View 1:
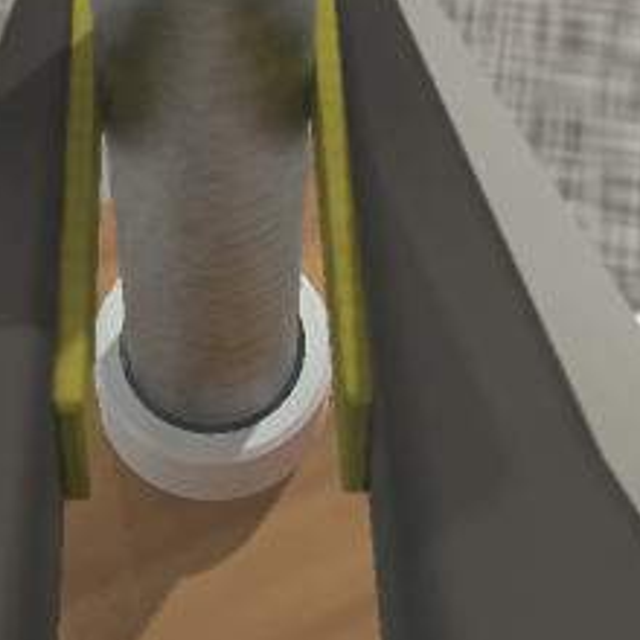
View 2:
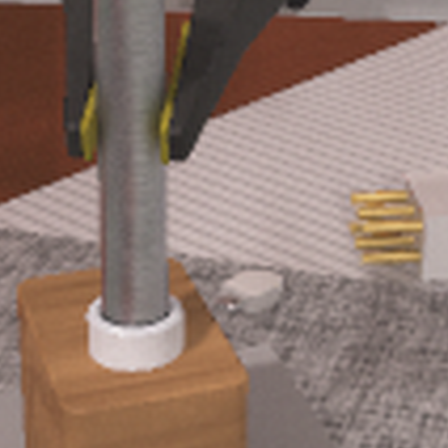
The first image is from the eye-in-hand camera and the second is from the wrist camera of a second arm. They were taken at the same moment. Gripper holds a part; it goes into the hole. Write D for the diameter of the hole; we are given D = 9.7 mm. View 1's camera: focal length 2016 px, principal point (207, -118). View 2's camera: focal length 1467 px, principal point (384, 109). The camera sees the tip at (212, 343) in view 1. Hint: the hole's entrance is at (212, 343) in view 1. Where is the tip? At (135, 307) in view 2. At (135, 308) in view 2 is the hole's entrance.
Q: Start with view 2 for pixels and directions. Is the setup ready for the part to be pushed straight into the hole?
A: Yes. It's lined up and straight, so guide it straight in.
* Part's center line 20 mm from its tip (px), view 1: (207, 161)
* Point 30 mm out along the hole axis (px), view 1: (204, 43)
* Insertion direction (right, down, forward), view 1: [0.01, 0.58, 0.81]
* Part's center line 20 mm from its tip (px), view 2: (132, 170)
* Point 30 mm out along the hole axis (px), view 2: (131, 99)
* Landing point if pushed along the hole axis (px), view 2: (135, 308)
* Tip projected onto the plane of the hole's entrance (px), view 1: (212, 344)
